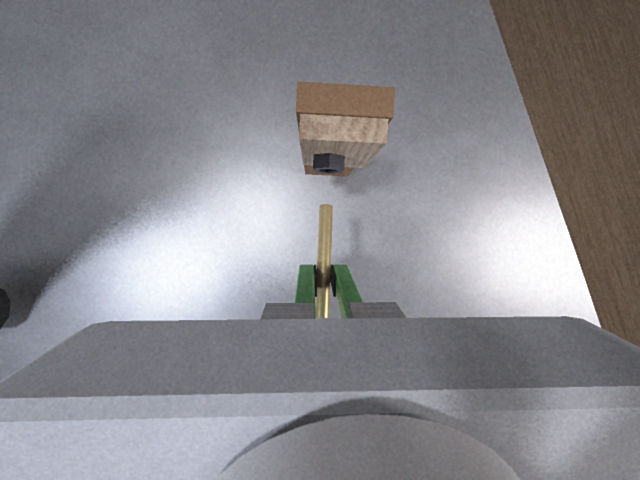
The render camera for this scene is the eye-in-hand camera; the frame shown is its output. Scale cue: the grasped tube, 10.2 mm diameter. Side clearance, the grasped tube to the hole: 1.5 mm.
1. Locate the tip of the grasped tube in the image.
[326, 206]

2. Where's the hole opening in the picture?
[328, 170]

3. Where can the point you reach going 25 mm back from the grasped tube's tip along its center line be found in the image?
[325, 239]

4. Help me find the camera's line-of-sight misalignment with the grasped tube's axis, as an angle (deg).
71

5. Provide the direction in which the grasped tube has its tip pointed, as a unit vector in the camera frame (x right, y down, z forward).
[0.04, -0.98, 0.21]

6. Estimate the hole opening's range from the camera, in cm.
20.7 cm

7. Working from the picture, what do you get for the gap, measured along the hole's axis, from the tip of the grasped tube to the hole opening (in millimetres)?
27.2

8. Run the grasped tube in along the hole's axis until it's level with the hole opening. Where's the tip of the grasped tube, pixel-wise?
[327, 169]

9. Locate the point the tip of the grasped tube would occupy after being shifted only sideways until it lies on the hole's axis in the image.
[326, 206]

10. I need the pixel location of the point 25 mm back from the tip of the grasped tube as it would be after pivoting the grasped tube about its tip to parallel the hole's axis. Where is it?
[324, 239]

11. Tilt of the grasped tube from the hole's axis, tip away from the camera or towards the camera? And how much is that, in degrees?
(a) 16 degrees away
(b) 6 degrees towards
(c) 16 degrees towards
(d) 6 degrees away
a

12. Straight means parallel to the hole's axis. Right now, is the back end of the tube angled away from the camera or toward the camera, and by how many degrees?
Toward the camera, 16 degrees

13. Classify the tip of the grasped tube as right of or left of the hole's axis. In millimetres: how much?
0.1 mm left

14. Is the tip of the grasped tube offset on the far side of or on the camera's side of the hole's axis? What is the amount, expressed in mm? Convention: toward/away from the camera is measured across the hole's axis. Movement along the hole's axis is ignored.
Can't tell exactly from this view: probably between 15.0 mm to the camera's side and 2.0 mm to the far side. I'd look again from closer, or from another side.
